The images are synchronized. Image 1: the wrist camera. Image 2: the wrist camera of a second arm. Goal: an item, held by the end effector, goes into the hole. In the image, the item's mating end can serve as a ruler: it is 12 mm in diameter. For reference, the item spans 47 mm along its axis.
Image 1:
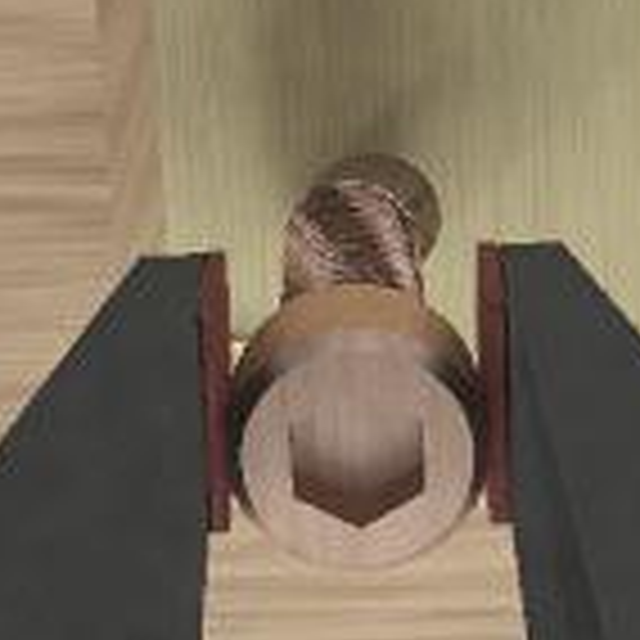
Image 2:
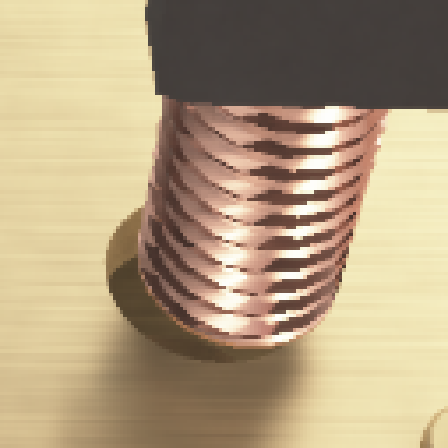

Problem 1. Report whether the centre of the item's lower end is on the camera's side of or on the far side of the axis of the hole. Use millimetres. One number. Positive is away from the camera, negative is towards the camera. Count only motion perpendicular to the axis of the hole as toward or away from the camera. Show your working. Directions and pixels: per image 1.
Image 1: tip at (350, 241), hole at (371, 219)
Image 2: tip at (236, 268), hole at (208, 275)
Let g be the gap along the axis, d the offset away from image 1's camera, and s the offset to the right in image 1
s ≈ -2.0 mm
In image 1 it looks 1.8 mm out along the axis: 0.31 g + 0.95 d + 0.01 s = 1.8
In image 2 it looks 0.8 mm out along the axis: 0.63 g + 0.24 d + 0.74 s = 0.8
Solving: g = 3.3 mm, d = 0.8 mm
=> 0.8
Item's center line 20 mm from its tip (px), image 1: (353, 322)
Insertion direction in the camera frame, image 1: [0.01, -0.28, 0.96]
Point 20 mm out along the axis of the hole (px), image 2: (260, 44)
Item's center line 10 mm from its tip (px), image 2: (262, 154)
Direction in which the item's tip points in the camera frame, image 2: [-0.04, 0.77, 0.64]
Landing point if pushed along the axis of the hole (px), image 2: (228, 303)
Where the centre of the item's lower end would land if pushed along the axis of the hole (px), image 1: (350, 229)
